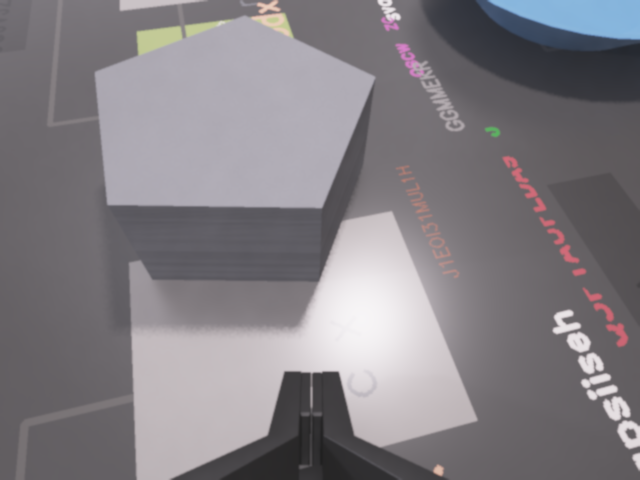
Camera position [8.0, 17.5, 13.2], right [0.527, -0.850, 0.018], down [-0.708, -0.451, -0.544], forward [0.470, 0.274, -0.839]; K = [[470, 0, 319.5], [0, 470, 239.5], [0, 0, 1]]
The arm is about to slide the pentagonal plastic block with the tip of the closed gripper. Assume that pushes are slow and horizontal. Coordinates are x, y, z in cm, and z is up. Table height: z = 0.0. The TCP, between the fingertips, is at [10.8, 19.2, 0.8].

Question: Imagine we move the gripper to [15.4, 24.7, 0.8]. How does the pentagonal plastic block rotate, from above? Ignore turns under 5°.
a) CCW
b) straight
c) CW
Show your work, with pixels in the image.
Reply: The push goes from [311, 395] to [245, 189].
In the image, it goes mostly up.
The center of mass is at [239, 152]. Projected to the push's height, it's at [243, 176].
The push's line passes through the center of mass.
Pushing up, through the center of mass, slides it with almost no turn.
Answer: b

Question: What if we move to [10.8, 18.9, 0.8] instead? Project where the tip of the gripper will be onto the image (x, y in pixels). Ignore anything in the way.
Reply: [321, 401]

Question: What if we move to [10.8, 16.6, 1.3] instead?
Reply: [403, 448]
